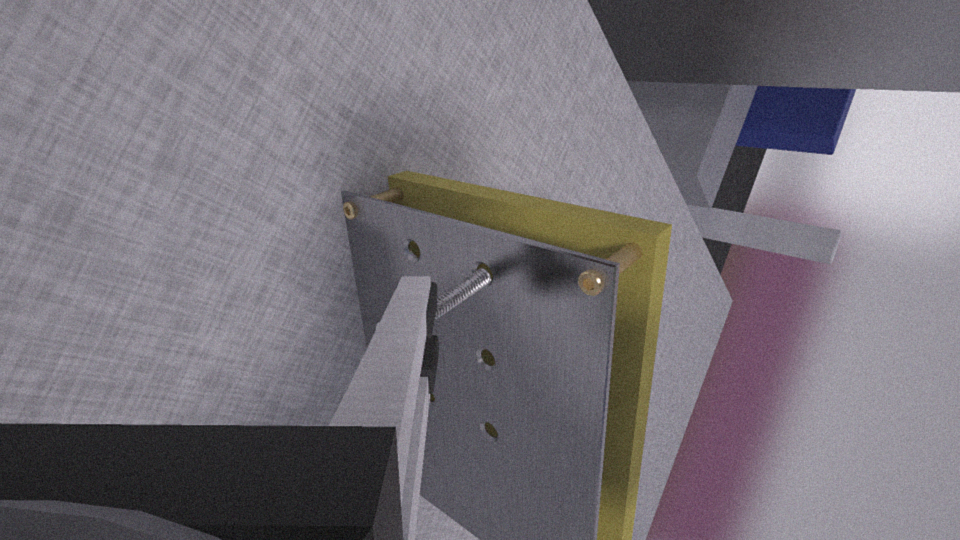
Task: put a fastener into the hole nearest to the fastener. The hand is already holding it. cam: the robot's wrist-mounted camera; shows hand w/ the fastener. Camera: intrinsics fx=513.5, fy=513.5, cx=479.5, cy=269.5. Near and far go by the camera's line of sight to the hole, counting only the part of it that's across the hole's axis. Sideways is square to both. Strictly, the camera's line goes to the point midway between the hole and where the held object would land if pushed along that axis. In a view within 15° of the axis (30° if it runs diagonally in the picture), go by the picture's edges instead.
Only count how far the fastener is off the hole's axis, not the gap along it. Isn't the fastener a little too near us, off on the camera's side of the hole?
Yes
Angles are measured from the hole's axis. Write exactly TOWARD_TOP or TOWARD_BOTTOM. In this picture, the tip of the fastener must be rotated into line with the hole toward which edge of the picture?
TOWARD_BOTTOM
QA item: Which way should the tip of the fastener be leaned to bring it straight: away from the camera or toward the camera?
The tip should be leaned 4° away from the camera.
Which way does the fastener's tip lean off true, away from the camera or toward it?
Toward
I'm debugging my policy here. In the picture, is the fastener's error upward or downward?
Downward
